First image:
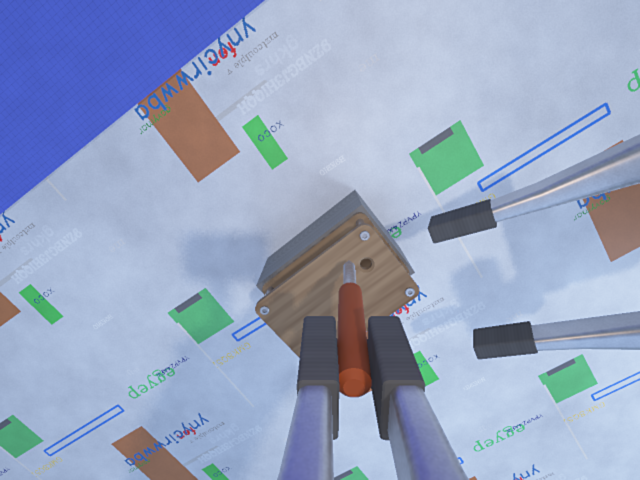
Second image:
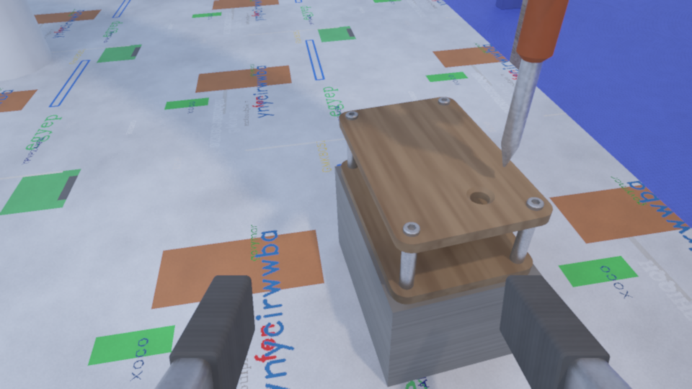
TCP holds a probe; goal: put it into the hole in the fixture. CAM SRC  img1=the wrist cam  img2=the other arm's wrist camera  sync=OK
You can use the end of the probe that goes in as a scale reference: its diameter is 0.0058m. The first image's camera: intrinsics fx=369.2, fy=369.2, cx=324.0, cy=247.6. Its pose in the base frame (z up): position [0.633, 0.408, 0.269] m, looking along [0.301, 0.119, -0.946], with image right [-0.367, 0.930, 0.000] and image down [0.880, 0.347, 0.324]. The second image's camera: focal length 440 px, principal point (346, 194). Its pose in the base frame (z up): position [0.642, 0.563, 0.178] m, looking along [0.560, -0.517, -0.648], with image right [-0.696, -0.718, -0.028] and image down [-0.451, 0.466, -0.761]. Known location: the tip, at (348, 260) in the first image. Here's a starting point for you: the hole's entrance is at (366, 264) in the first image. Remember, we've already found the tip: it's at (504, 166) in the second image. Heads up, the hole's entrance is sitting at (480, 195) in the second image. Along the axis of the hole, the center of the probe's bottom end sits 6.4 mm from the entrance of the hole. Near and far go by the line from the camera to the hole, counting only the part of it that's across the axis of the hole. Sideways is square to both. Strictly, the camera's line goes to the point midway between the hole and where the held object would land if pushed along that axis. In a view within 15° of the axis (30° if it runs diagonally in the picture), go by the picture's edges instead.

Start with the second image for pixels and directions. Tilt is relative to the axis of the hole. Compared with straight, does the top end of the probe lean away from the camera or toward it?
away
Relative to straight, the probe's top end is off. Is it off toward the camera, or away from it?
away
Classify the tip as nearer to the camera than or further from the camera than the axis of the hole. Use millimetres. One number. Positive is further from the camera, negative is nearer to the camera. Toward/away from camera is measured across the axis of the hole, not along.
10
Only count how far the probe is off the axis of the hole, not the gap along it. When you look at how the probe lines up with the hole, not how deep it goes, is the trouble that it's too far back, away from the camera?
Yes
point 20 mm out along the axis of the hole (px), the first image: (370, 279)
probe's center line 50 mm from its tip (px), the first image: (350, 305)
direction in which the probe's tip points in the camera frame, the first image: [0.05, -0.32, 0.95]
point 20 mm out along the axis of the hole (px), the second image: (491, 144)
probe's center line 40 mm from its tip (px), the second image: (535, 47)
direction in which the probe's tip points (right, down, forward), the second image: [0.00, 0.79, 0.62]
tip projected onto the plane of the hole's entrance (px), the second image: (500, 181)
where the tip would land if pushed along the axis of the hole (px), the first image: (348, 256)
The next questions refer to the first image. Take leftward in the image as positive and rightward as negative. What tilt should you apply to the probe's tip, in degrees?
2.6°
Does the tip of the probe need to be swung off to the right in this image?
No.
